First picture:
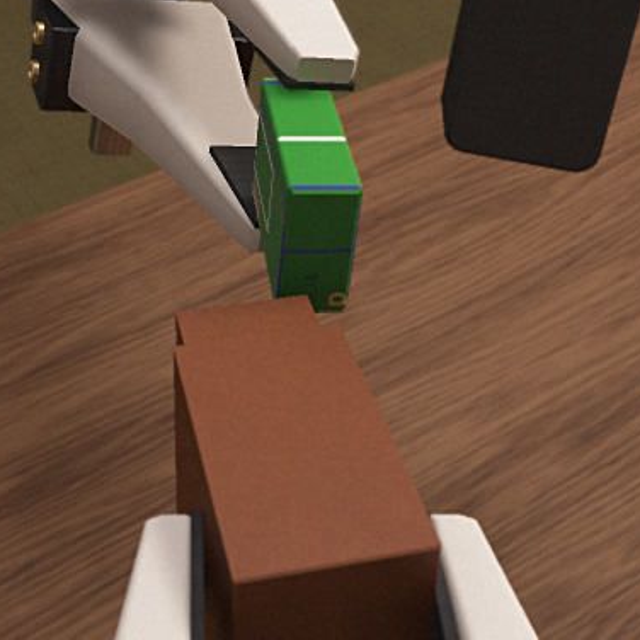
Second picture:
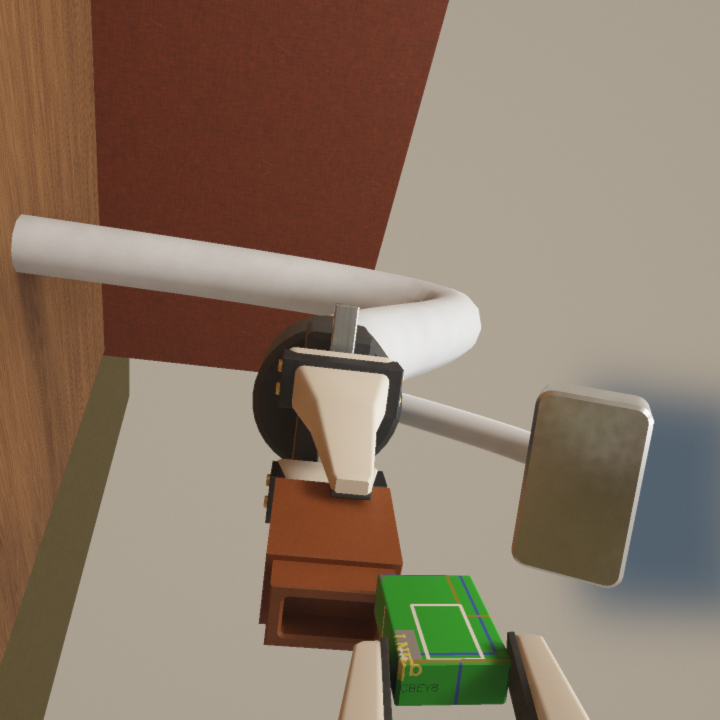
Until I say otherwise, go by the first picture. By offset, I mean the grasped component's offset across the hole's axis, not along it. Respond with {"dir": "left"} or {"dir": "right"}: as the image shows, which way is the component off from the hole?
{"dir": "right"}
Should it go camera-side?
No.
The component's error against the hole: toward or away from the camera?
Toward
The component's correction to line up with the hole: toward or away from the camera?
Away
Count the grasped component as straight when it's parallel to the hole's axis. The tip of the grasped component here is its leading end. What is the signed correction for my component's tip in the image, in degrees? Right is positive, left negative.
7°
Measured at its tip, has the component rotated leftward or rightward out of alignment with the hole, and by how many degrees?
Leftward, 7°
